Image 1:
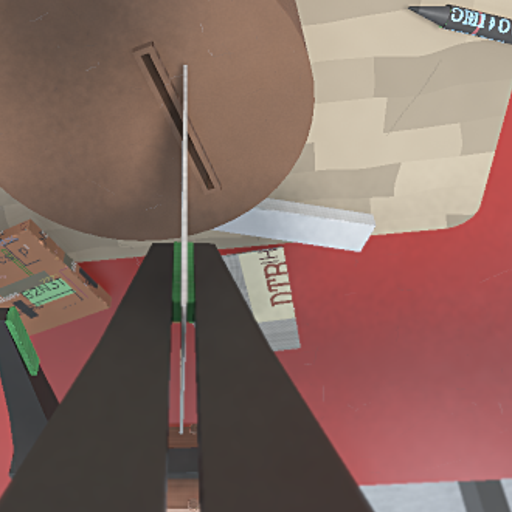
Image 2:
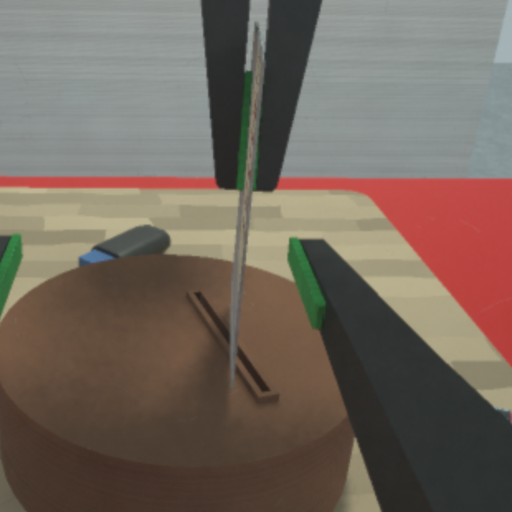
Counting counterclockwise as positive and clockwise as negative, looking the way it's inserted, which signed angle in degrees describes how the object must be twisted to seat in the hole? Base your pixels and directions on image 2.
23°
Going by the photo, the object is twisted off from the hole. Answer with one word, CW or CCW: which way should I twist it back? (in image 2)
CCW
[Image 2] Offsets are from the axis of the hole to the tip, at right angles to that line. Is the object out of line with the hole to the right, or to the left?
right
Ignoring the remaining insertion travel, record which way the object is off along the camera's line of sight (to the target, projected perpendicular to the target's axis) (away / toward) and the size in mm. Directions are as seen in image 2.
Toward, 2.6 mm
